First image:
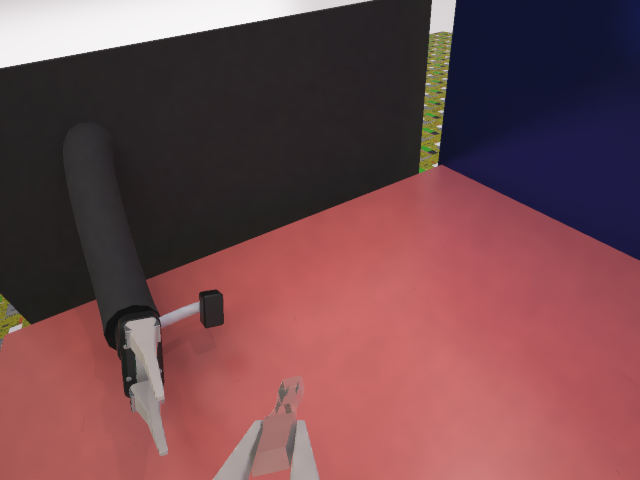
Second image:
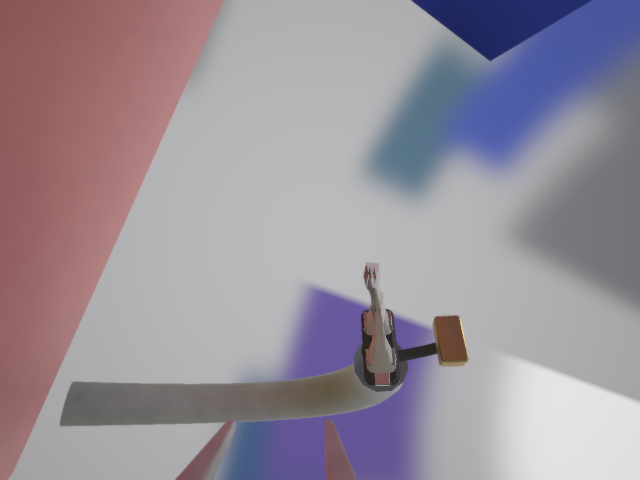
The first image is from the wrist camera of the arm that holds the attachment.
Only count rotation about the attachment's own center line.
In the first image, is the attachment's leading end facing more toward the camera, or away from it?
Away
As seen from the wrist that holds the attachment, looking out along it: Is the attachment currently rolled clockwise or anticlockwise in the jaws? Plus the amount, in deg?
Anticlockwise, 13°
